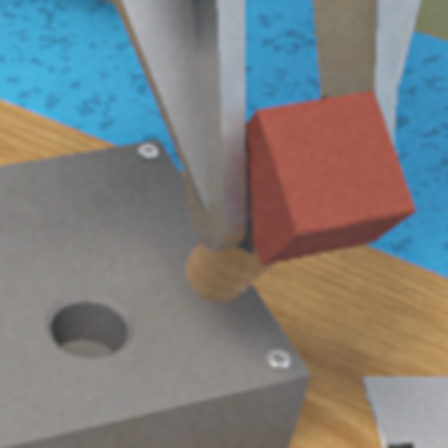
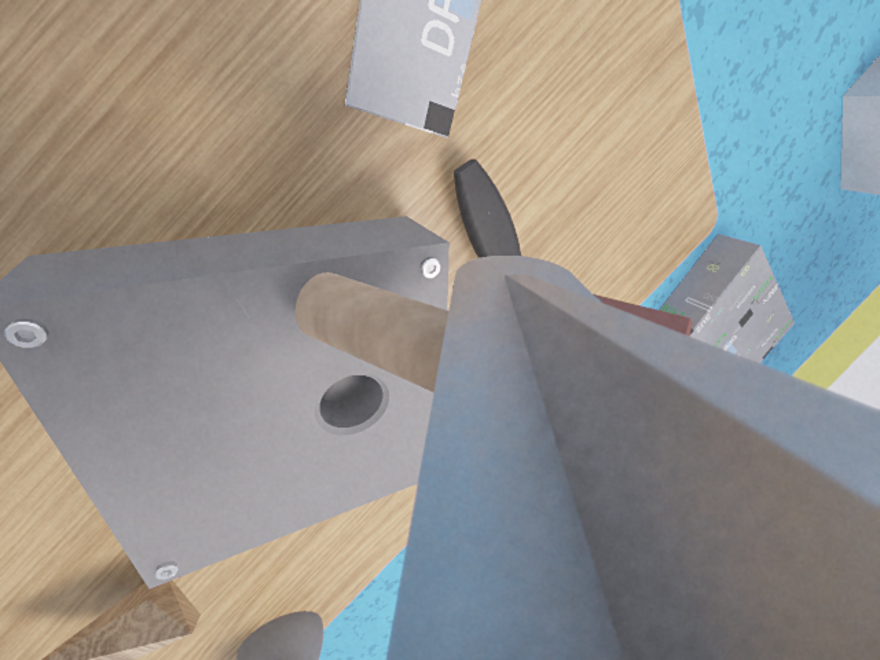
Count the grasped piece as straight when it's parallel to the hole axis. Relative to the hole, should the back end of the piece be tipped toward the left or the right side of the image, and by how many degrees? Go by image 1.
Toward the left side, 14 degrees

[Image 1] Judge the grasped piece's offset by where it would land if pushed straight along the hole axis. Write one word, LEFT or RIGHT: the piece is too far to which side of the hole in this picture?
RIGHT

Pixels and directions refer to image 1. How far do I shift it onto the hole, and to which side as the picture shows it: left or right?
26.4 mm to the left

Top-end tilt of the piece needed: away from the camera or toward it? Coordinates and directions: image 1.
The top end needs tilting 26° away from the camera.

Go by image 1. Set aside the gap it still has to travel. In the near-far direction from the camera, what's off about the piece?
It's too far from the camera.

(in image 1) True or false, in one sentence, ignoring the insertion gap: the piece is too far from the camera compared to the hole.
True, it is too far from the camera.

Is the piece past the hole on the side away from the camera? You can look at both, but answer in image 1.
Yes
